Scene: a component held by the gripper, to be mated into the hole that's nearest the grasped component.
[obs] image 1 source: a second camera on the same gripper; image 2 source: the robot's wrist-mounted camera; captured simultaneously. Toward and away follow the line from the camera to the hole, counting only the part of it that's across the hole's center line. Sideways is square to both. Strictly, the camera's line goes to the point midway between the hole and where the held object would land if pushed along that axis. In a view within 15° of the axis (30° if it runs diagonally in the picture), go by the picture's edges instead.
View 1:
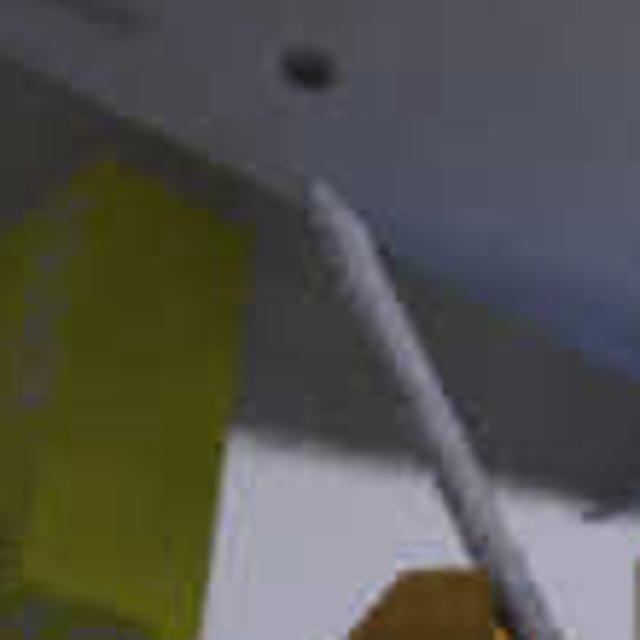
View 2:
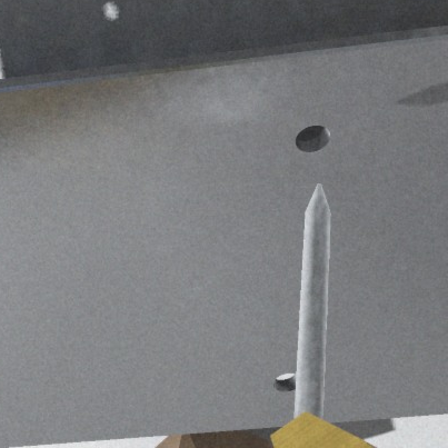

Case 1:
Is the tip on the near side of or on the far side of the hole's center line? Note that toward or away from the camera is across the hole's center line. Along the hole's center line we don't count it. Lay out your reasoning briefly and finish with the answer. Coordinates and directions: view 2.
View 2: tip at (319, 184), hole at (312, 138)
View 1: tip at (318, 185), hole at (309, 69)
Let g be the gap along the axis, d the offset away from view 2's camera, and s the offset to the right in view 2
s ≈ -1.6 mm
In view 2 it looks 5.1 mm out along the axis: 0.66 g + 0.75 d + 0.01 s = 5.1
In view 1 it looks 7.5 mm out along the axis: 0.73 g - 0.68 d - 0.08 s = 7.5
Solving: g = 9.0 mm, d = -1.1 mm
So: Near side
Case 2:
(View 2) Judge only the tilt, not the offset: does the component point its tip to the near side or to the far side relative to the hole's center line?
Near side
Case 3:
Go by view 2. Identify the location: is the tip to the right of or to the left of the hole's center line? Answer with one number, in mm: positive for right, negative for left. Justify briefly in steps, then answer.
Tip at (319, 184), hole at (312, 138)
Gap along the axis ≈ 9.1 mm
Pushed straight in, it lands at (296, 137)
Its miss has a component of 13.9 px left
Scale that way ≈ 8.54 px/mm
Offset = 13.9 / 8.54 = 1.6 mm
So: -1.6
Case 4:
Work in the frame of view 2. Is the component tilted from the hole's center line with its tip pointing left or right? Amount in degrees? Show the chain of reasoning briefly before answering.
Tip at (319, 184)
20 mm back along its center line: (312, 338)
If it were straight, that would be at (380, 308)
The difference has a component of 76.6 px left
At about 10.08 px/mm, that's 76.6 / 10.08 = 7.6 mm
Its tail end leans asin(7.6 / 20) = 22° that way, so its tip points right
So: Right, 22 deg
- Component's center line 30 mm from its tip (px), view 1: (490, 546)
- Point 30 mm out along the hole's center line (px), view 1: (266, 439)
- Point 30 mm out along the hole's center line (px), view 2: (404, 317)
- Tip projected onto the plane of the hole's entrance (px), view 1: (329, 85)
